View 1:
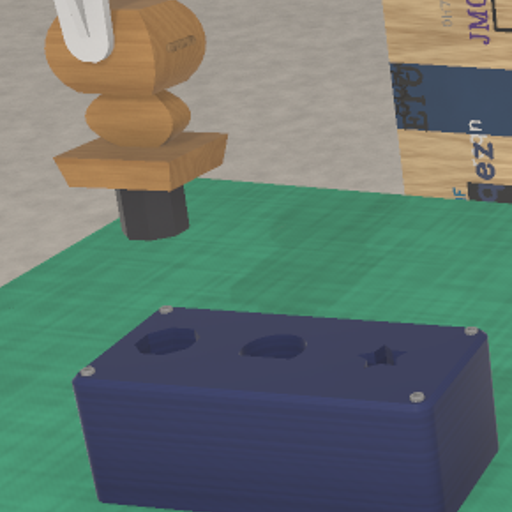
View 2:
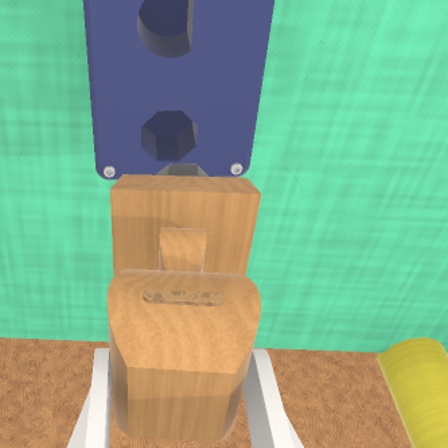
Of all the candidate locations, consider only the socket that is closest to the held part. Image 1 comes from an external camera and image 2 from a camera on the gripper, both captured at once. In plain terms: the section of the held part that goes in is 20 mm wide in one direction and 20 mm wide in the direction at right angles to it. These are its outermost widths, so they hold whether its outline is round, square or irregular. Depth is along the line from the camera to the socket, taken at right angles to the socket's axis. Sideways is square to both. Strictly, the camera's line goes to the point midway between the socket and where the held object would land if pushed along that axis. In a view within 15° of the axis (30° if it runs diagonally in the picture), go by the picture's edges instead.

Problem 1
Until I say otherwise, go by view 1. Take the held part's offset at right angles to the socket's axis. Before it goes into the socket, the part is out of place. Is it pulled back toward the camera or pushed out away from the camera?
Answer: Pulled back

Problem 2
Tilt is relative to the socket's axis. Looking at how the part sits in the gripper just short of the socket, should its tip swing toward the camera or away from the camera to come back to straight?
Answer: Its tip should swing 4° away from the camera.

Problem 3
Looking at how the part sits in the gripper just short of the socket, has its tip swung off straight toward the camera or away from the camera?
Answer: Its tip has swung 4° toward the camera.

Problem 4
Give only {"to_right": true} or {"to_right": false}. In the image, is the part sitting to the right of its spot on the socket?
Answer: {"to_right": true}

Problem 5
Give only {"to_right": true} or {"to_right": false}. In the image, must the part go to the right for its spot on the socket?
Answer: {"to_right": false}
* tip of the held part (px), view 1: x=156, y=231
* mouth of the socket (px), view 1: x=167, y=341
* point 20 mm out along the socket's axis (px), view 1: x=157, y=288
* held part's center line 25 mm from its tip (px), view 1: x=145, y=159
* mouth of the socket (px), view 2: x=168, y=136
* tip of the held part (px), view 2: x=181, y=190
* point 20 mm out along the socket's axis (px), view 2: x=171, y=165
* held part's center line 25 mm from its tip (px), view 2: x=180, y=244
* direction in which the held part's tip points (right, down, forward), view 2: [0.10, -0.71, 0.70]
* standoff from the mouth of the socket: 42.4 mm
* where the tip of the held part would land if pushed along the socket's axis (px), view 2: x=174, y=124
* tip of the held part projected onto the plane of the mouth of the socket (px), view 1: x=177, y=344

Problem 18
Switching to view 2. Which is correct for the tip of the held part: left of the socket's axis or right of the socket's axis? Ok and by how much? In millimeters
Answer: right, 2.3 mm

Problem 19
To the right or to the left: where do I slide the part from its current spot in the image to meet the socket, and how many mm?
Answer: To the left, 2.3 mm
